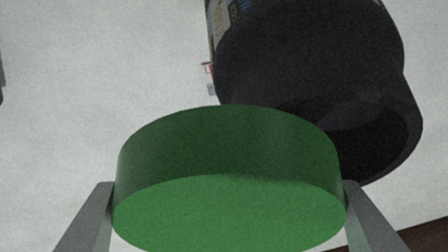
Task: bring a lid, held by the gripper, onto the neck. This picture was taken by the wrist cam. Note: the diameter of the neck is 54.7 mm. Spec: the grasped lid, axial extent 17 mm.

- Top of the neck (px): (334, 153)
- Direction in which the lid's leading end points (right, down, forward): [0.00, -0.91, 0.41]

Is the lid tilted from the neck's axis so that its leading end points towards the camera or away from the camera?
Towards

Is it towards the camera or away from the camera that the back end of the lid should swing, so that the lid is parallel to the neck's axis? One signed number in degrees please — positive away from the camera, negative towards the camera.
-2
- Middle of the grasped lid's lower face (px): (227, 172)
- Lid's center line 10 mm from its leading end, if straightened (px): (231, 204)
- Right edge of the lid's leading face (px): (337, 159)
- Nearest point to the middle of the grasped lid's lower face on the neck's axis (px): (336, 161)
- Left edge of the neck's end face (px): (244, 169)

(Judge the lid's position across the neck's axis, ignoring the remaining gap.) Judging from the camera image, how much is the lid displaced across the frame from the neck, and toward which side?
30.2 mm toward the left

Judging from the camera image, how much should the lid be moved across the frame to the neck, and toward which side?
30.2 mm toward the right

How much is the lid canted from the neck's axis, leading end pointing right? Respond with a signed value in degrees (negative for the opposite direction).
4
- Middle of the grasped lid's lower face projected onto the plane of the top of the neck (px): (226, 164)
